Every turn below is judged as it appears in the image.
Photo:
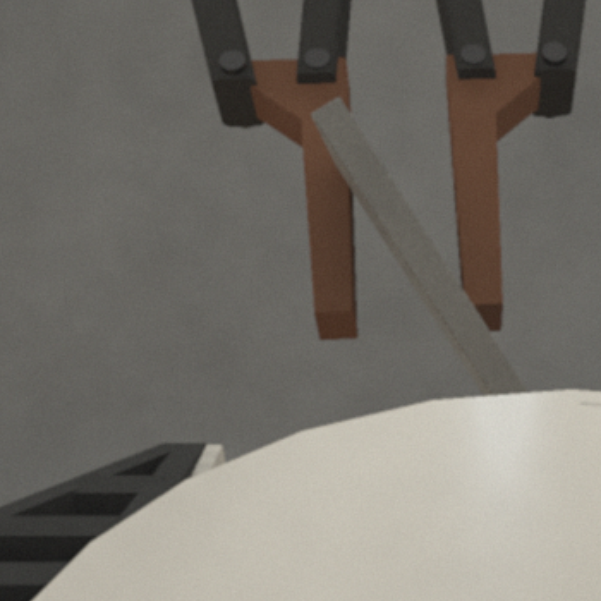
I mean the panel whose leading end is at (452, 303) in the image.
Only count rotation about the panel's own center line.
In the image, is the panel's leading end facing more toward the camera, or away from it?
toward

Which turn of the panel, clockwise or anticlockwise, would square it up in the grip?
clockwise

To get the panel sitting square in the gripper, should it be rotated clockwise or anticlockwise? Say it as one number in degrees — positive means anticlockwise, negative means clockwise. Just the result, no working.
-29
